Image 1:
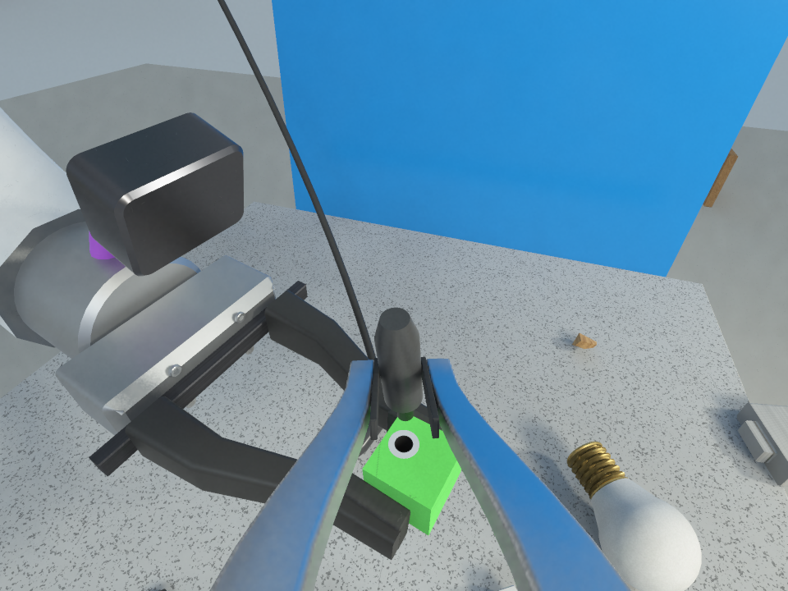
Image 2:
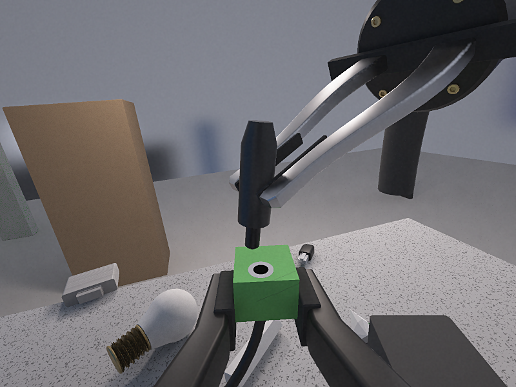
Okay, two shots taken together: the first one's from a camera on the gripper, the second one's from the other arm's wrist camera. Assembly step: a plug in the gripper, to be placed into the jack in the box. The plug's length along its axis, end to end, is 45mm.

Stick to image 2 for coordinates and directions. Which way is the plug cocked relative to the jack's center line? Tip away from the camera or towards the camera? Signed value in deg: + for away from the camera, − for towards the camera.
1.3

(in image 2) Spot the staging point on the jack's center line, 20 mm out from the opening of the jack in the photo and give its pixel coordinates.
(260, 224)

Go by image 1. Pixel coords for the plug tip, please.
(405, 414)

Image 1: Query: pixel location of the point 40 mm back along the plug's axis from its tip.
(396, 332)

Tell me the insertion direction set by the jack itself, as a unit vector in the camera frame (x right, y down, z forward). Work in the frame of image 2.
[0.01, 0.94, 0.33]

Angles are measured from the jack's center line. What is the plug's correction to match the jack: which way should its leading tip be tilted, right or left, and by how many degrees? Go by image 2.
Right, 4.7 degrees

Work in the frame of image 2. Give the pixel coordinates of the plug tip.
(252, 246)

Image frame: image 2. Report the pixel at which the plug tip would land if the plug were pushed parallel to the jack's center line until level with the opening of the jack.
(252, 271)

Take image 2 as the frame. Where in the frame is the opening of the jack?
(260, 269)

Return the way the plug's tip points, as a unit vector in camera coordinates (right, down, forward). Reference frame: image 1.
[0.09, 0.72, 0.69]

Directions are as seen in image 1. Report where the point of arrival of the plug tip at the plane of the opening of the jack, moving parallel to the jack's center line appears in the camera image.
(405, 434)

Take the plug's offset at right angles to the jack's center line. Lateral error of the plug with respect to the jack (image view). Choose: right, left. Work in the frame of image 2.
Left

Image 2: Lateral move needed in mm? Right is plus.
3 mm

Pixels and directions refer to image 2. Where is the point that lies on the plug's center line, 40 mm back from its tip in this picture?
(259, 138)

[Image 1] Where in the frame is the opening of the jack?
(403, 443)

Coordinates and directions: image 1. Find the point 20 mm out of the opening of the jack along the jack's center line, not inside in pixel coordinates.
(403, 408)

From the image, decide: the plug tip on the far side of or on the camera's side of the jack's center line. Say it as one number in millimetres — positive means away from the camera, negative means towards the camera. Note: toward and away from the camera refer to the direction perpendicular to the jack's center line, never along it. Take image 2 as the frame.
-1

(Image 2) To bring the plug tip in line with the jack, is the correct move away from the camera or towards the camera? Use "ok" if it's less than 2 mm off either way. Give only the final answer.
ok
